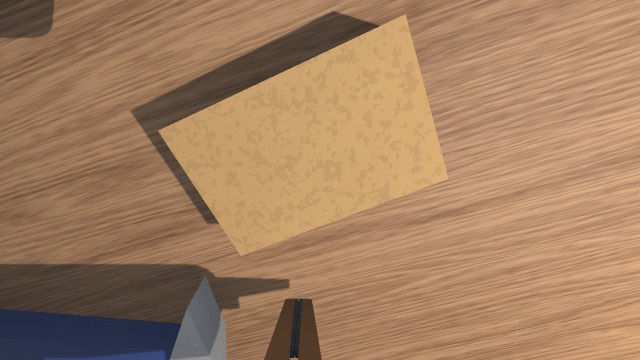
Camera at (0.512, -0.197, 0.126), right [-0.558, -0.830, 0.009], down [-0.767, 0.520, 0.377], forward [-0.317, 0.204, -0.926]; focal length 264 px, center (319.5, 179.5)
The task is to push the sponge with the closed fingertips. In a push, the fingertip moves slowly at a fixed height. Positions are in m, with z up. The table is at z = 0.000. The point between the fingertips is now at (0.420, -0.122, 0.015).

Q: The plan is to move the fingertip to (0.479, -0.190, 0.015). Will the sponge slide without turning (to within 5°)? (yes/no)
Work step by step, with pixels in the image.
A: The push goes from (298, 301) to (347, 150).
In the image, it goes mostly up.
The center of mass is at (309, 146).
The push's line passes right of the center of mass.
Pushing up, right of the center of mass, turns it counterclockwise.
Answer: no
